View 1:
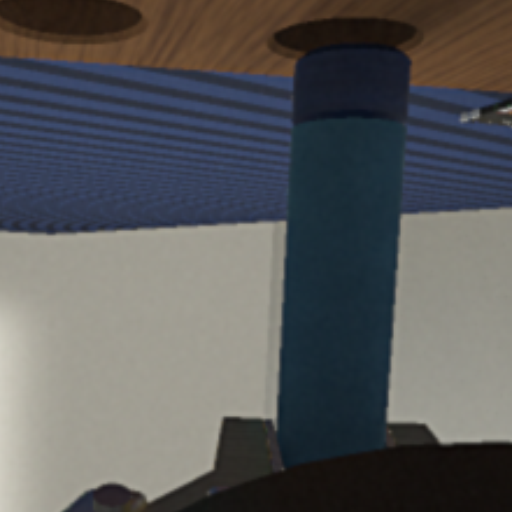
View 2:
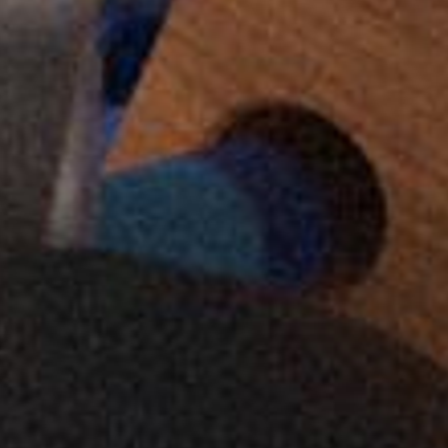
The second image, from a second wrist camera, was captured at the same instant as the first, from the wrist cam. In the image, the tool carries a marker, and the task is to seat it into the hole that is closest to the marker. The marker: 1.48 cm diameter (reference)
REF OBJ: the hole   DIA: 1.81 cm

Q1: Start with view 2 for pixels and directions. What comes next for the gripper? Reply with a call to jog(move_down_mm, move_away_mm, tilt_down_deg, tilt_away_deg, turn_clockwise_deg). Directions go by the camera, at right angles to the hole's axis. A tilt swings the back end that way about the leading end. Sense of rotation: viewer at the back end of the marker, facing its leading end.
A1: jog(-0.8, -1.1, 0, 0, 0)
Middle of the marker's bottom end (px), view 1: (352, 57)
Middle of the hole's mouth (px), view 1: (343, 42)
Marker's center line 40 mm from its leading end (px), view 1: (334, 362)
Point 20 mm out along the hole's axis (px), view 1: (334, 199)
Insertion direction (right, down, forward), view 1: [0.03, -0.99, -0.12]
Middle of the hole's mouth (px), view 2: (283, 200)
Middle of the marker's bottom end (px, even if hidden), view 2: (263, 215)
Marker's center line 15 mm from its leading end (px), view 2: (138, 248)
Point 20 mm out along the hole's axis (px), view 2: (115, 244)
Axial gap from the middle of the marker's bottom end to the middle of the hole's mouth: 1.7 mm
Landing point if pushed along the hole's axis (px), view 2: (277, 211)
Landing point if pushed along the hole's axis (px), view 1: (353, 43)
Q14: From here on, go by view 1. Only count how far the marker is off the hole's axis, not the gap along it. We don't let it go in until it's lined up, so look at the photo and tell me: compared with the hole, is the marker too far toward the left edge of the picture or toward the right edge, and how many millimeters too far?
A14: Toward the right edge, 1.3 mm
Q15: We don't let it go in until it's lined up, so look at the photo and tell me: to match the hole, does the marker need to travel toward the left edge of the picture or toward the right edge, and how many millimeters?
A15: Toward the left edge, 1.3 mm
